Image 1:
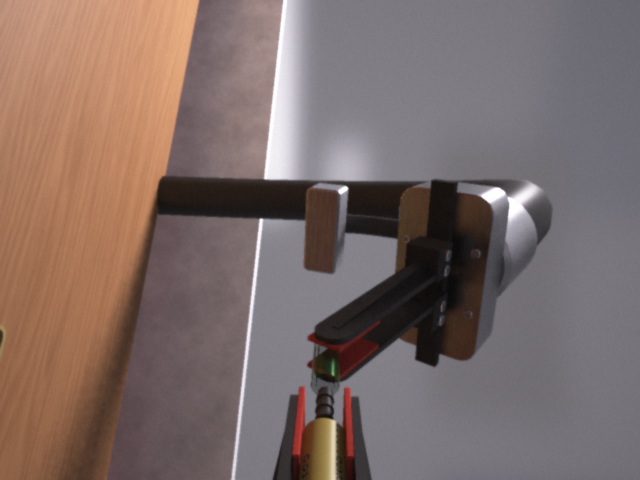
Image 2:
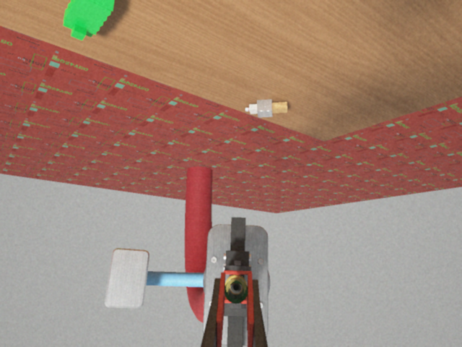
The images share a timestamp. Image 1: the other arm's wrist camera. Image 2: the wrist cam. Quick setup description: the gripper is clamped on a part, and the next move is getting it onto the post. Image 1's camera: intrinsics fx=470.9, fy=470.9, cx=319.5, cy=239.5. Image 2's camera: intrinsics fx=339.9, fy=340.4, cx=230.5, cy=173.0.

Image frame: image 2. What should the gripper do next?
It's lined up and straight, so guide it straight on.
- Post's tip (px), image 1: (325, 392)
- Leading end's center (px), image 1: (325, 385)
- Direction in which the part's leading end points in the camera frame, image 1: [-0.03, 0.31, -0.95]
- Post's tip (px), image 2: (236, 287)
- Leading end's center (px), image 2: (236, 287)
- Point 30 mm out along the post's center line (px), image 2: (236, 291)
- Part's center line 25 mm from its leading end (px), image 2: (236, 290)
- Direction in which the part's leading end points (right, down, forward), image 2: [0.02, 0.28, 0.96]
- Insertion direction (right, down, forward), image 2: [0.01, 0.27, 0.96]
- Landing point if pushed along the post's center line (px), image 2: (236, 287)
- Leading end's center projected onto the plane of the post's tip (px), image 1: (324, 392)
